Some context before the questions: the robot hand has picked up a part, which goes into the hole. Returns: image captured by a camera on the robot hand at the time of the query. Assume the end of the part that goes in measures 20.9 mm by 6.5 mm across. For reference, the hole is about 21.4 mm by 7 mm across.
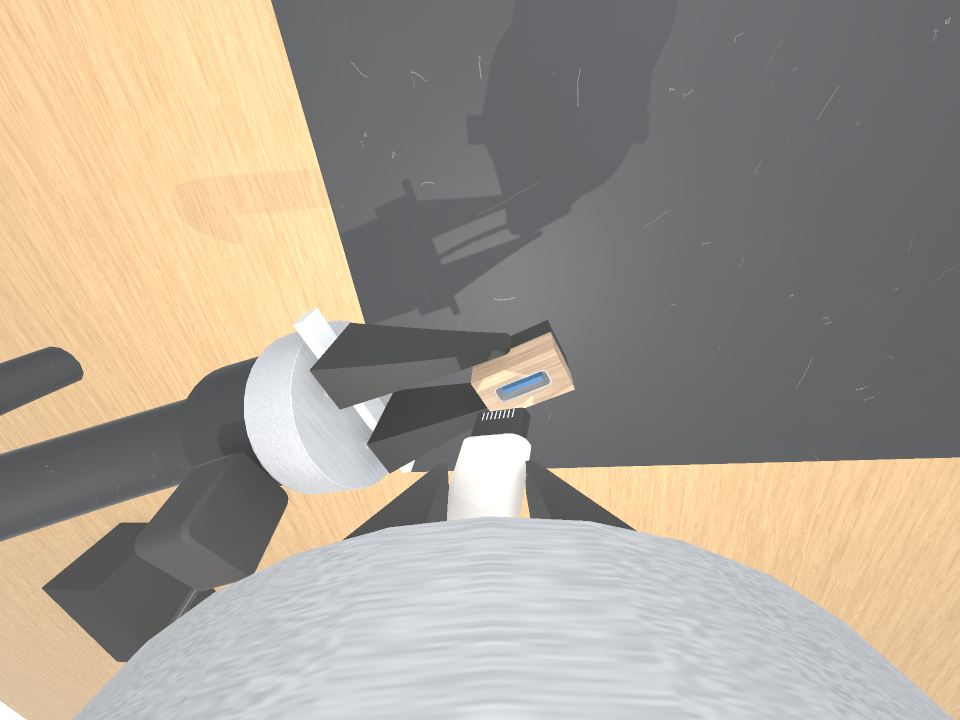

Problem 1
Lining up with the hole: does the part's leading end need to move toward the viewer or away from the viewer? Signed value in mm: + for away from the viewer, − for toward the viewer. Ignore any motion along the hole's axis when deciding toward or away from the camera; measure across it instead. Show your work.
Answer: Tip at (503, 414), hole at (522, 386)
Gap along the axis ≈ 11.6 mm
Pushed straight in, it lands at (503, 395)
Its miss has a component of 8.1 px away from the viewer
Scale that way ≈ 2.0 px/mm
Offset = 8.1 / 2.0 = 4.0 mm
=> -4.0

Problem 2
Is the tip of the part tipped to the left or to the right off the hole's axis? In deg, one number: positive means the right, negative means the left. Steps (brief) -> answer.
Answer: Tip at (503, 414)
30 mm back along its center line: (484, 492)
If it were straight, that would be at (503, 482)
The difference has a component of 20.6 px to the left
At about 3.23 px/mm, that's 20.6 / 3.23 = 6.4 mm
Its rear end leans asin(6.4 / 30) = 12° that way, so its tip points to the right
=> 12

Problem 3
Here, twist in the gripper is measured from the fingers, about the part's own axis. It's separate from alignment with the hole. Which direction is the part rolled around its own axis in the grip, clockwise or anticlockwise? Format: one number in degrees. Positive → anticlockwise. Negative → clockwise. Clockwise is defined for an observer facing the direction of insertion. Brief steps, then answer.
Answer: Across its tip, its midline runs from (479, 417) to (528, 411)
Square in the fingers, that would run from (476, 409) to (531, 420)
So it's rolled about 29° anticlockwise
=> 29

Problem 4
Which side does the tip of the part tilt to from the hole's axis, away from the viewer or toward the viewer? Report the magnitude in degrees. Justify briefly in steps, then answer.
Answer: If it were straight, the part would be seen about 42° from end-on
It's seen about 57° from end-on
Its rear end leans 57 - 42 = 15° away from the viewer, so its tip points toward the viewer
=> toward, 15 degrees

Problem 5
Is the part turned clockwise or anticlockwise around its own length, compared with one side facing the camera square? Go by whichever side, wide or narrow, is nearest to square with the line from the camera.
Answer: anticlockwise

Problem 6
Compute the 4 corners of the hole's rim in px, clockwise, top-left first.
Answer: (494, 389), (544, 369), (551, 383), (502, 402)

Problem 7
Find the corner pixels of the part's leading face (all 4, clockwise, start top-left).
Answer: (475, 412), (524, 406), (532, 417), (484, 422)

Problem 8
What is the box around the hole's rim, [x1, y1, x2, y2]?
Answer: [494, 369, 551, 402]

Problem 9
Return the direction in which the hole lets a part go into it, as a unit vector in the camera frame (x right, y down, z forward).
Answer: [0.05, -0.55, 0.83]

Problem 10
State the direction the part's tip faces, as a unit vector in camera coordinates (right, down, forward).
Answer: [0.24, -0.73, 0.64]

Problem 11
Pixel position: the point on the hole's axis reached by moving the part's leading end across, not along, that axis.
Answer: (524, 406)
